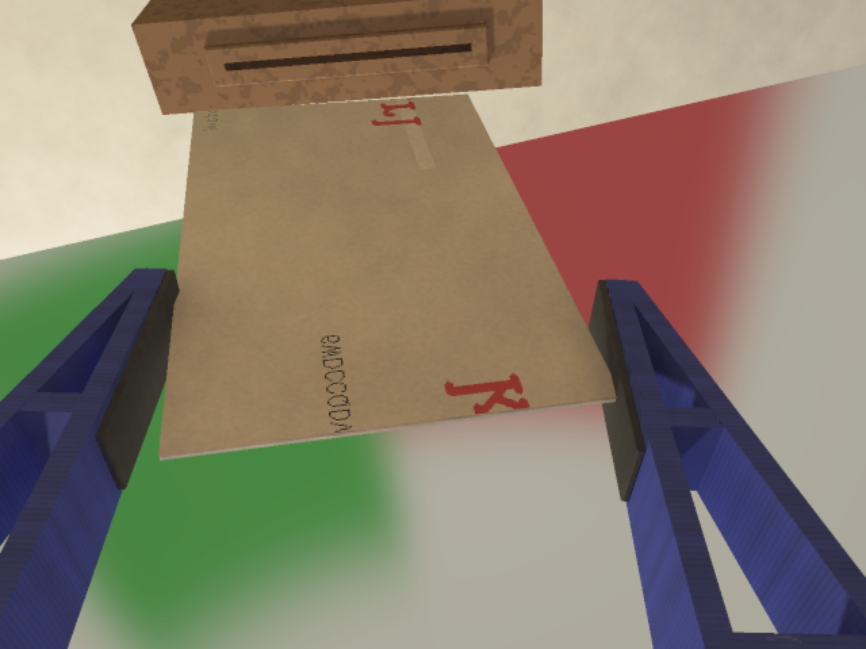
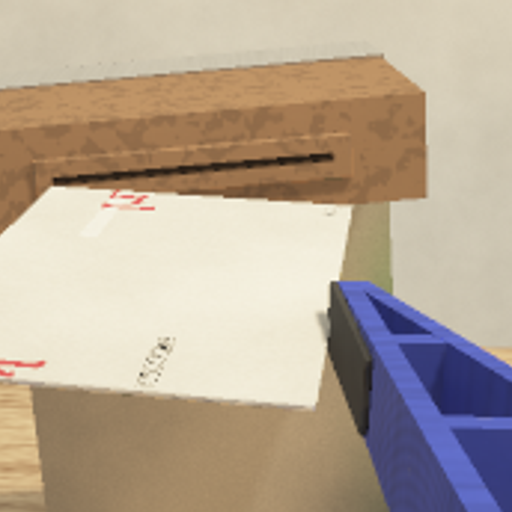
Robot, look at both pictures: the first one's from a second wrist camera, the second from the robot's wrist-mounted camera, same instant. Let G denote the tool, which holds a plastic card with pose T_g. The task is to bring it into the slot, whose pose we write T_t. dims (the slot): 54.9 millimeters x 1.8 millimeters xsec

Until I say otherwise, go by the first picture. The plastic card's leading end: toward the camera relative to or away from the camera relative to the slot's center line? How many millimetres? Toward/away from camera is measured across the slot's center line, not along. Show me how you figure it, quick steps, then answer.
The first picture: tip at [334, 104], slot at [346, 57]
The second picture: tip at [199, 198], slot at [193, 169]
Let g be the gap along the axis, d the offset away from the first picture's camera, and s the offset to the right in the first picture
s ≈ -0.3 mm
In the first picture it looks 9.2 mm out along the axis: 0.41 g + 0.91 d = 9.2
In the second picture it looks 5.2 mm out along the axis: 0.22 g - 0.87 d - 0.43 s = 5.2
Solving: g = 22.7 mm, d = -0.1 mm
Answer: Toward, 0.1 mm
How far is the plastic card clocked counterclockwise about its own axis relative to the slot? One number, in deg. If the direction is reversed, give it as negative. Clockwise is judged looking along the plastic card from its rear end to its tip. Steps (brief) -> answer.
Across its tip, its midline runs from [201, 112] to [460, 96]
Matched to the slot, that would run from [205, 125] to [460, 83]
So it's rolled about 6° clockwise
Answer: -6
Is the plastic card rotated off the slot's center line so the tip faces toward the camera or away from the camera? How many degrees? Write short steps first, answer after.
Tip at [334, 104]
50 mm back along its center line: [364, 249]
If it were straight, that would be at [298, 258]
The difference has a component of 20.4 px toward the camera
At about 5.25 px/mm, that's 20.4 / 5.25 = 3.9 mm
Its rear end leans asin(3.9 / 50) = 4° that way, so its tip points away from the camera
Answer: Away, 4°
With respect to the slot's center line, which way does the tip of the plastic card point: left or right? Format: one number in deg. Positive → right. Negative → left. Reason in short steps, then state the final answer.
Tip at [334, 104]
50 mm back along its center line: [364, 249]
If it were straight, that would be at [298, 258]
The difference has a component of 61.5 px right
At about 6.72 px/mm, that's 61.5 / 6.72 = 9.2 mm
Its rear end leans asin(9.2 / 50) = 11° that way, so its tip points left
Answer: -11
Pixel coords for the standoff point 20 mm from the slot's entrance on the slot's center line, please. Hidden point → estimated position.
[337, 99]
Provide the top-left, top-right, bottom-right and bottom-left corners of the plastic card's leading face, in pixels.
[201, 110], [460, 94], [460, 98], [202, 114]
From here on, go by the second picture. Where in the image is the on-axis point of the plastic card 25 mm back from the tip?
[175, 238]
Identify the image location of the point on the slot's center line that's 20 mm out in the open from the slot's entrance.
[197, 194]
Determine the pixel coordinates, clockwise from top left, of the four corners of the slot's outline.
[54, 177], [331, 152], [331, 161], [55, 186]
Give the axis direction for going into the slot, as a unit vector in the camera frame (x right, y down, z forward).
[-0.02, -0.31, 0.95]
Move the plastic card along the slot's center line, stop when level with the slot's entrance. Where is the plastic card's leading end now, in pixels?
[194, 170]
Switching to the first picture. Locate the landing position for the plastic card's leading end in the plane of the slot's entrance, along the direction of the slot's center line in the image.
[345, 56]
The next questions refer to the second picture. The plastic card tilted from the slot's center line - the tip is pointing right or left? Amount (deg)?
Right, 11°
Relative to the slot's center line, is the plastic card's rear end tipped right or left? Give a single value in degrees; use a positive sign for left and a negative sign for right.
11
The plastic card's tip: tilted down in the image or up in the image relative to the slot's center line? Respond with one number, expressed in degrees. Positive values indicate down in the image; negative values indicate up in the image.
-1
